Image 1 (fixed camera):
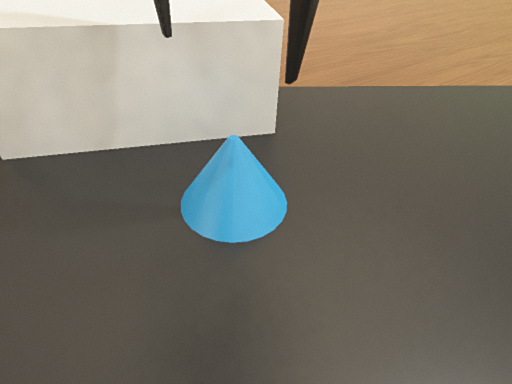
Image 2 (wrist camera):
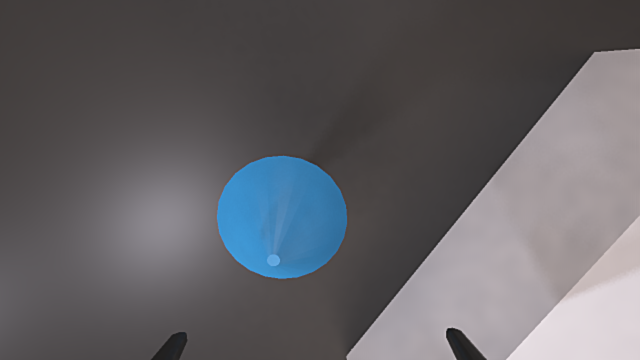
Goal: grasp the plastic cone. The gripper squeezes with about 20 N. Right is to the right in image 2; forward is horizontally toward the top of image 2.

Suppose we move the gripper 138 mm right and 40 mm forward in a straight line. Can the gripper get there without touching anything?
No.
